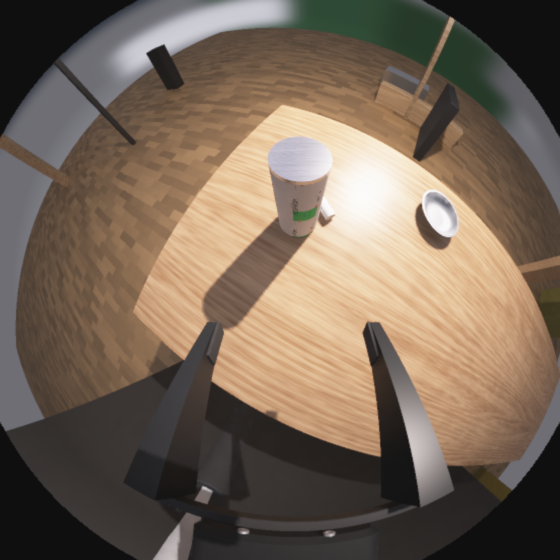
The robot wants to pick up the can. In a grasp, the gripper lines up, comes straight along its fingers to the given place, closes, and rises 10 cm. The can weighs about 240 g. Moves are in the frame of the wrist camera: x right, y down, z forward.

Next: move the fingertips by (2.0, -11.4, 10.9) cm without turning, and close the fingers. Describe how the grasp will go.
It's held firmly, and lifts cleanly.

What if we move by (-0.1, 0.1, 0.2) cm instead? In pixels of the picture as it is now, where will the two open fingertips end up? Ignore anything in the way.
(221, 327) and (361, 327)

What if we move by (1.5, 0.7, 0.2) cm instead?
(243, 336) and (380, 334)

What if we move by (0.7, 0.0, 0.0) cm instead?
(231, 327) and (373, 326)

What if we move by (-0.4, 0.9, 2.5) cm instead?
(226, 330) and (346, 331)

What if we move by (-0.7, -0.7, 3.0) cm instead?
(224, 311) and (342, 311)

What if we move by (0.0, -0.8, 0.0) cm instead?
(221, 316) and (364, 316)

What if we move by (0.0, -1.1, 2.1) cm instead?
(229, 307) and (354, 307)

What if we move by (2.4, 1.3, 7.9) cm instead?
(264, 321) and (354, 320)
